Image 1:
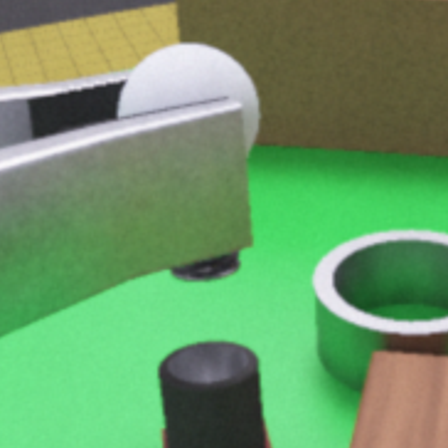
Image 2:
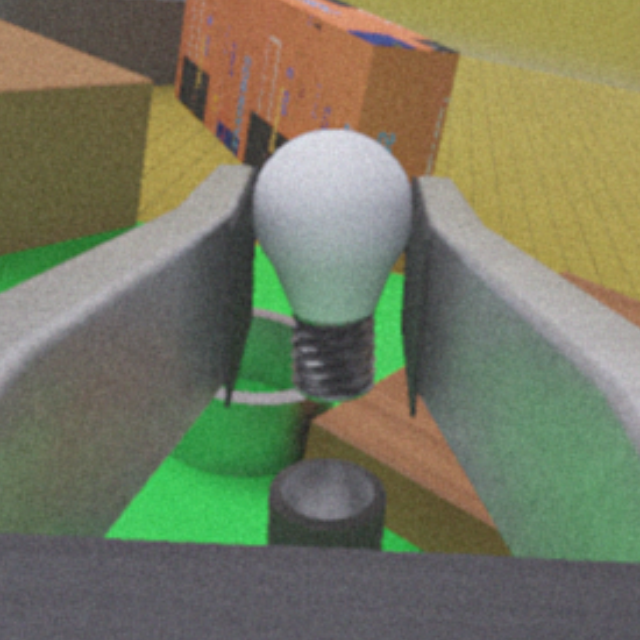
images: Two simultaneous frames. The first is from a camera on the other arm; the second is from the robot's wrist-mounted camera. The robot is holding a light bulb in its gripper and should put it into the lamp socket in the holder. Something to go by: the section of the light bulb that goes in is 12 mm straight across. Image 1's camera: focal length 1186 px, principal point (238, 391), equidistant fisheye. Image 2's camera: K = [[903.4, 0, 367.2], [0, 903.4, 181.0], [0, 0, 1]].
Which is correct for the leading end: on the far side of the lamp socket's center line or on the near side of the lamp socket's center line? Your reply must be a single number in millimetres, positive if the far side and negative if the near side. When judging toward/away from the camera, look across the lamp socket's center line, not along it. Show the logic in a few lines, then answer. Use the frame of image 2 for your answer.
Image 2: leading end at (334, 384), lamp socket at (327, 490)
Image 1: leading end at (205, 270), lamp socket at (207, 362)
Let g be the gap along the axis, d the offset away from image 2's camera, and s the offset to the right in image 2
s ≈ 0.0 mm
In image 2 it looks 14.2 mm out along the axis: 0.82 g + 0.57 d = 14.2
In image 1 it looks 1.2 mm across the axis (right is positive): 0.96 d + 0.29 s = 1.2
Solving: g = 16.4 mm, d = 1.2 mm
So: 1.2
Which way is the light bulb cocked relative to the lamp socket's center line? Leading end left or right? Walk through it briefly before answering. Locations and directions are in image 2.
Leading end at (334, 384)
30 mm back along its center line: (332, 177)
If it were straight, that would be at (347, 179)
The difference has a component of 14.4 px left
At about 7.58 px/mm, that's 14.4 / 7.58 = 1.9 mm
Its tail end leans asin(1.9 / 30) = 4° that way, so its leading end points right
So: right
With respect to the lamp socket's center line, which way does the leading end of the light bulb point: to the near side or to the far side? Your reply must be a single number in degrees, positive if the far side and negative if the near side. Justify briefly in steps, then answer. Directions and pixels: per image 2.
Leading end at (334, 384)
30 mm back along its center line: (332, 177)
If it were straight, that would be at (347, 179)
The difference has a component of 1.0 px to the far side
At about 2.05 px/mm, that's 1.0 / 2.05 = 0.5 mm
Its tail end leans asin(0.5 / 30) = 1° that way, so its leading end points to the near side
So: -1
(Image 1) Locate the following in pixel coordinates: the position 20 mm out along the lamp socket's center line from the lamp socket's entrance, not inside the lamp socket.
(196, 251)
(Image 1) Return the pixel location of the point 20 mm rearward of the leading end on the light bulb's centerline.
(192, 149)
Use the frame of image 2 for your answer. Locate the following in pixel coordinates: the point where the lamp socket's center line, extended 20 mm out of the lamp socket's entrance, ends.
(335, 365)
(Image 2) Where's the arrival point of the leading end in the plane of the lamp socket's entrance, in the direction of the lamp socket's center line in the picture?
(328, 485)
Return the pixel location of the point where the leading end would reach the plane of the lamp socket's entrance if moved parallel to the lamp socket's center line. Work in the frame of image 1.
(214, 361)
